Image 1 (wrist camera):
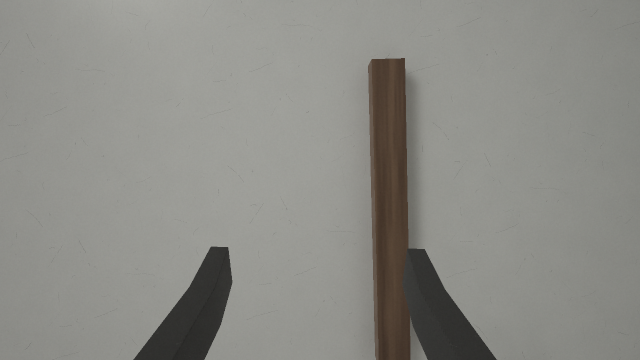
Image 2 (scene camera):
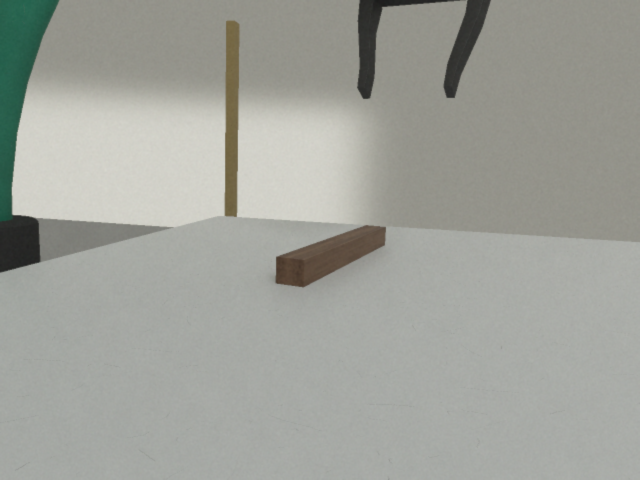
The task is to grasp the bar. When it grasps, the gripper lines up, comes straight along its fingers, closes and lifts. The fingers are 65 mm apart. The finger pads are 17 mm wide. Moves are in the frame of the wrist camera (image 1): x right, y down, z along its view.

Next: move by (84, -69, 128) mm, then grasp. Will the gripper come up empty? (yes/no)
yes

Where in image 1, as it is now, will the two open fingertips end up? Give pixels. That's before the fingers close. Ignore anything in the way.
(393, 125) and (487, 126)
